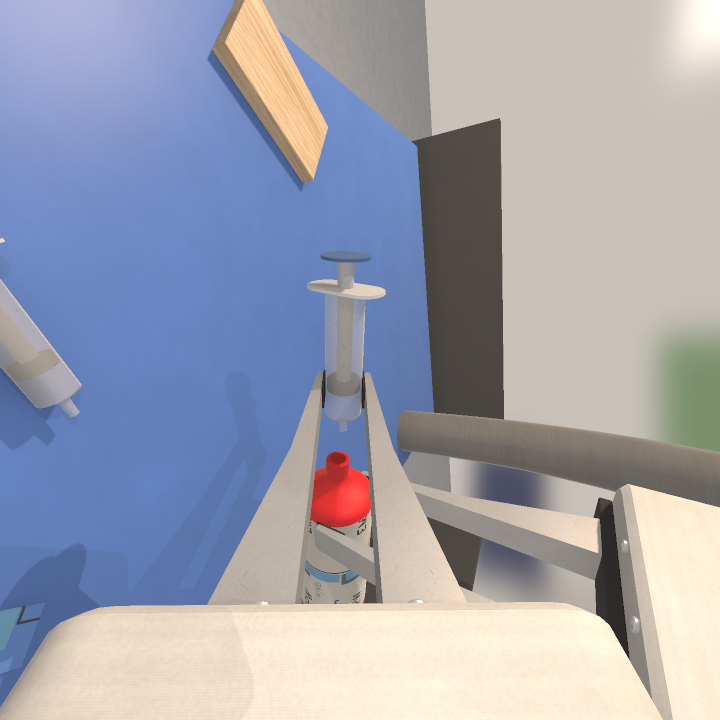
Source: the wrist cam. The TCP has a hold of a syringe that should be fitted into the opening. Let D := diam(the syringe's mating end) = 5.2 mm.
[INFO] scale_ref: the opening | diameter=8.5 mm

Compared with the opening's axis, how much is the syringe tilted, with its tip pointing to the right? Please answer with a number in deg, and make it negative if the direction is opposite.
1
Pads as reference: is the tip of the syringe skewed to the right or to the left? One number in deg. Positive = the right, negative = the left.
0
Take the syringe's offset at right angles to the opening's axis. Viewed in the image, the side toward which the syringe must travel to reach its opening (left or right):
Left
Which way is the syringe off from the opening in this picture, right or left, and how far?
Right, 2.0 mm
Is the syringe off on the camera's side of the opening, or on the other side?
the other side
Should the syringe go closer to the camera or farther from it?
Closer
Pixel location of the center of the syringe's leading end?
(342, 429)
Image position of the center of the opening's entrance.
(338, 458)
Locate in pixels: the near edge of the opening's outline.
(337, 463)
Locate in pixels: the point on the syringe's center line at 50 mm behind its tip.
(344, 349)
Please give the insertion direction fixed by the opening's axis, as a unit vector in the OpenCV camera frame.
[-0.05, 0.91, 0.41]
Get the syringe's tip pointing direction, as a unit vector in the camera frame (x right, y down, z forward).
[-0.04, 0.91, 0.41]
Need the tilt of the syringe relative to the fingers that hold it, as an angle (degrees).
94°
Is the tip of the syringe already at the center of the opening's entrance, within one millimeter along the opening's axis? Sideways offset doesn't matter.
yes
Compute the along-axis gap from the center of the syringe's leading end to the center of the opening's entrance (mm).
0.4 mm
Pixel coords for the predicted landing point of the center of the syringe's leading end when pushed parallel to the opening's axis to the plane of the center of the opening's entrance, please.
(342, 430)
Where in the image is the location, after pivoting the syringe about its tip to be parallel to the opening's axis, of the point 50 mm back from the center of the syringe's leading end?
(345, 349)
